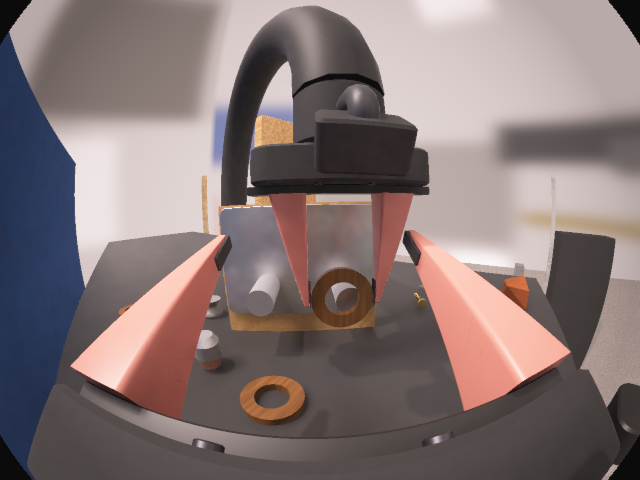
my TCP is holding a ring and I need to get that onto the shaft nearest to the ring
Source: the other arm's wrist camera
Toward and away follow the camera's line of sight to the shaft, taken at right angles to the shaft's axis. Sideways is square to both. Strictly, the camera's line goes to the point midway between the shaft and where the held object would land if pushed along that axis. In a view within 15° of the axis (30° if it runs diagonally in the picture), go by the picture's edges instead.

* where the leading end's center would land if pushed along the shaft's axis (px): (339, 291)
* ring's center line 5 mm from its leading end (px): (342, 298)
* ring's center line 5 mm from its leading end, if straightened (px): (342, 298)
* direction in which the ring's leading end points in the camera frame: [-0.05, -0.09, 1.00]
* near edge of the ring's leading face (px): (329, 269)
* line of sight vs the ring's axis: 20 deg
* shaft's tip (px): (350, 301)
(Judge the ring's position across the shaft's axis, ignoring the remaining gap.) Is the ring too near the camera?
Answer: Yes
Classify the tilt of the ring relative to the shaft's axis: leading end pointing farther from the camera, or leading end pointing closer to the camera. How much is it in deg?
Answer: farther, 3 deg
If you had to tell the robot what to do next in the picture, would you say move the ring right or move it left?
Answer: I'd say move it right.
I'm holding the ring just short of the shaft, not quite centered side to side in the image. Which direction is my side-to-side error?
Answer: Leftward.
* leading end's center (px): (341, 296)
